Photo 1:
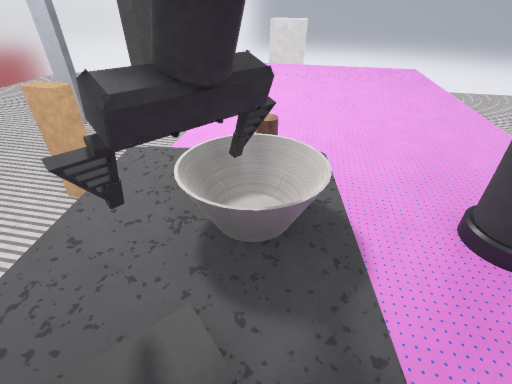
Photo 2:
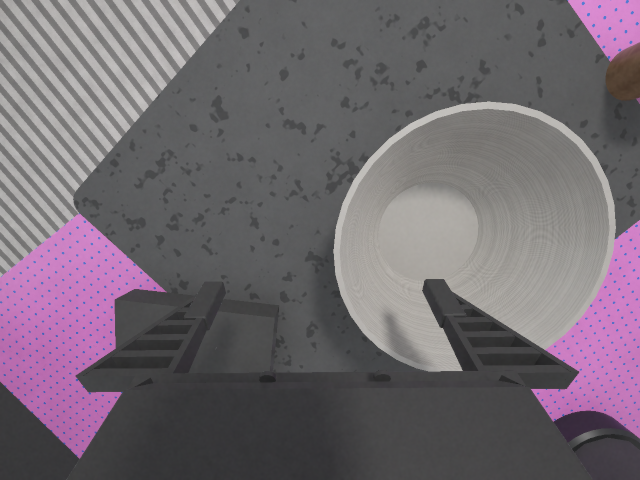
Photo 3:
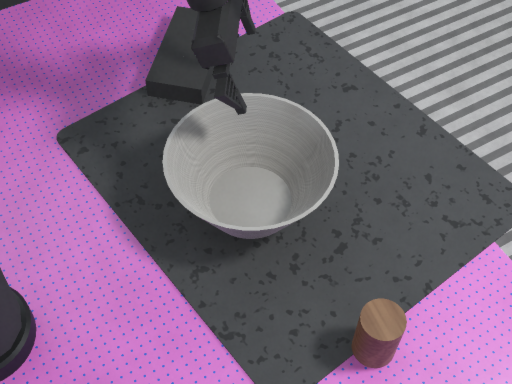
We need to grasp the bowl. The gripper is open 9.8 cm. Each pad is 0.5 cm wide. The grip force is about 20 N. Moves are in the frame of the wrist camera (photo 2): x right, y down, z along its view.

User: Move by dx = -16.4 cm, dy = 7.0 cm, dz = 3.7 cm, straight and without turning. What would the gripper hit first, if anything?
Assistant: Nothing
